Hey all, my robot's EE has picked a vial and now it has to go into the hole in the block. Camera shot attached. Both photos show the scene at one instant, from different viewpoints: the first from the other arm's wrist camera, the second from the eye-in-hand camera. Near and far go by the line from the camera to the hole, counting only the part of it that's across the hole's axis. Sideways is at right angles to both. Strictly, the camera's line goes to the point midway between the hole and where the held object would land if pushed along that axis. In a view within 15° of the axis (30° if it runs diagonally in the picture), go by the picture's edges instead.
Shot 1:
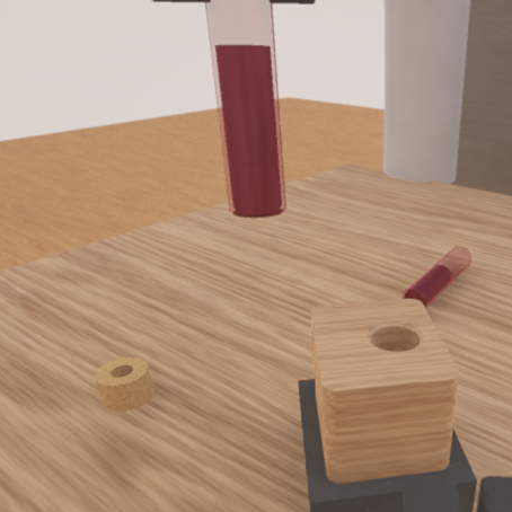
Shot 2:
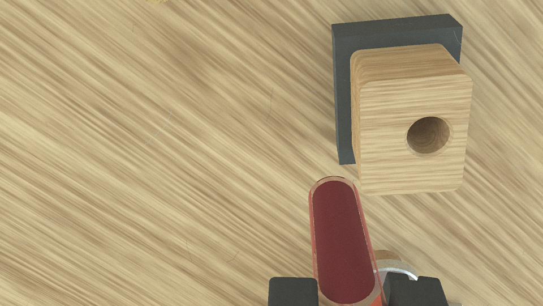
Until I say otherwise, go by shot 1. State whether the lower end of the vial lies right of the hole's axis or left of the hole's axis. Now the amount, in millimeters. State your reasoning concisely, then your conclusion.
Tip at (258, 211), hole at (395, 335)
Gap along the axis ≈ 41.9 mm
Pushed straight in, it lands at (272, 339)
Its miss has a component of 123.1 px left
Scale that way ≈ 3.1 px/mm
Offset = 123.1 / 3.1 = 39.7 mm
So: 39.7 mm left
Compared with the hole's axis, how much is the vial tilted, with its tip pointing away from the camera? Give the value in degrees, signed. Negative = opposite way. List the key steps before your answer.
If it were straight, the vial would be seen about 72° from end-on
It's seen about 77° from end-on
Its back end leans 77 - 72 = 5° away from the camera, so its tip points toward the camera
So: -5
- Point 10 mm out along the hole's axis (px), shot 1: (396, 308)
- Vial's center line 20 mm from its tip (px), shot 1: (251, 135)
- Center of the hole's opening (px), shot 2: (428, 136)
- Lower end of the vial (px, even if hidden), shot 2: (333, 196)
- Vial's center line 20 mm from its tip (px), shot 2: (339, 232)
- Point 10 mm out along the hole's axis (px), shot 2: (435, 149)
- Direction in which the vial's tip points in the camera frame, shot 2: [0.04, -0.42, 0.91]
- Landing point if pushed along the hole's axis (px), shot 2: (325, 134)
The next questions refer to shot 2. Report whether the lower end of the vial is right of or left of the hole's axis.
Left
